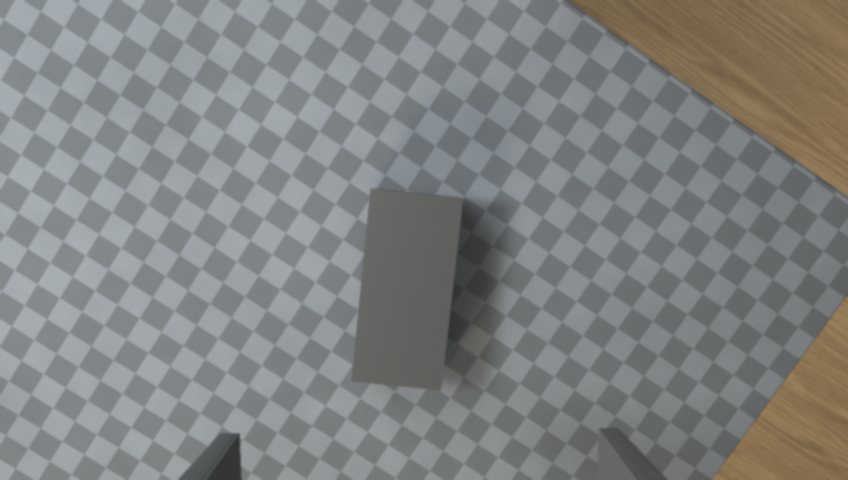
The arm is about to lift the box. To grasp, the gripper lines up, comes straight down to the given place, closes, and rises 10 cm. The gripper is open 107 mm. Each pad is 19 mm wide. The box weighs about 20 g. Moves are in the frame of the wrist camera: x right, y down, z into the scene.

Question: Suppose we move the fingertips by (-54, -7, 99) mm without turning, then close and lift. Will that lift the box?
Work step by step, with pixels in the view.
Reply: Open fingertips: (193, 366) and (420, 363)
Their height above the table: 6 mm
Way in: a finger hits the box at (420, 388).
Answer: No.
